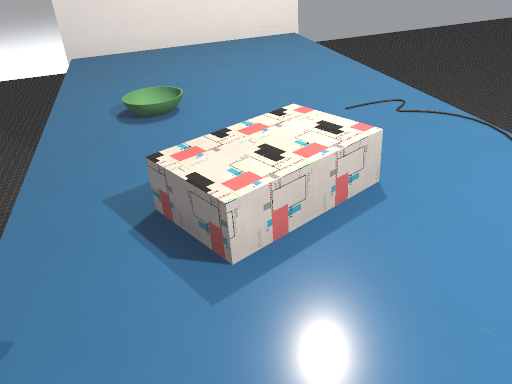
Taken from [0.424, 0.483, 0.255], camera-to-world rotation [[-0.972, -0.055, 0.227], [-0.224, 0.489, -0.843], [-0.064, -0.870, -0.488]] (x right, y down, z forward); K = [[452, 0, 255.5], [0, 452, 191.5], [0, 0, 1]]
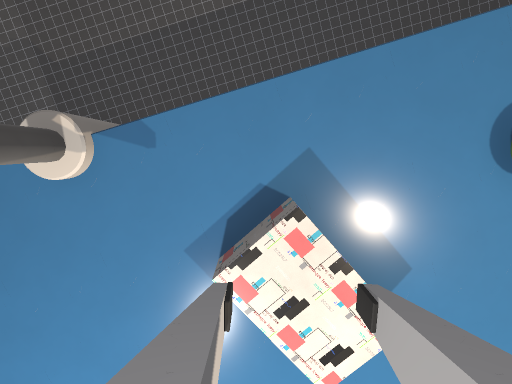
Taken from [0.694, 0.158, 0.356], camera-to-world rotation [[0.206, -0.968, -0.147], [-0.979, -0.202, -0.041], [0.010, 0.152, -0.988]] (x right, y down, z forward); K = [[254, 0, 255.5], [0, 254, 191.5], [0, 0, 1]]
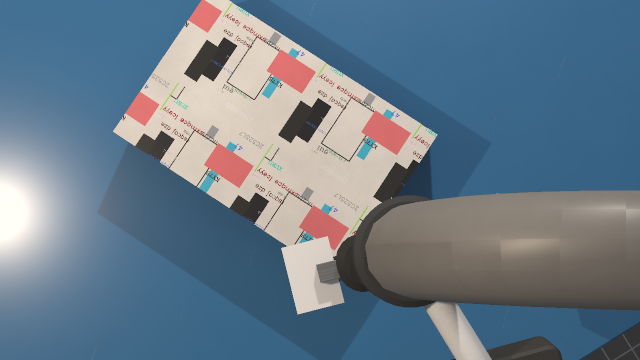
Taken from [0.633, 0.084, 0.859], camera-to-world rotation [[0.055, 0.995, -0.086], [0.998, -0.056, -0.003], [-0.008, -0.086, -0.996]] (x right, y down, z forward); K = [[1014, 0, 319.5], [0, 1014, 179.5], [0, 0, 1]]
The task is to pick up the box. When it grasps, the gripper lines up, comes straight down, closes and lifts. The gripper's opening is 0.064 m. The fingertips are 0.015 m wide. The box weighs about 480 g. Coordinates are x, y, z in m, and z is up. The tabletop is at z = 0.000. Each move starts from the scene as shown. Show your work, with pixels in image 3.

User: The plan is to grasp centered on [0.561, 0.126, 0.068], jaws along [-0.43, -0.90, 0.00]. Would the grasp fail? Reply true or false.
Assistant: Open fingertips: [338, 158] and [414, 188]
Their height above the table: 0.068 m
Way in: clear.
Between the pads: nothing. They close 0.004 m short of it.
Answer: true

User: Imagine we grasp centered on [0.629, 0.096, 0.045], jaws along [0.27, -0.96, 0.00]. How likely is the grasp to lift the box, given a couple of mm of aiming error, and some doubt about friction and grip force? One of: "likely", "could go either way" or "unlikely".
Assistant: Open fingertips: [305, 274] and [381, 249]
Their height above the table: 0.045 m
Way in: clear.
The fingers overlap it by 0.020 m from their tips.
They meet a corner or a slope.
That's too steep for friction to hold.
Answer: unlikely
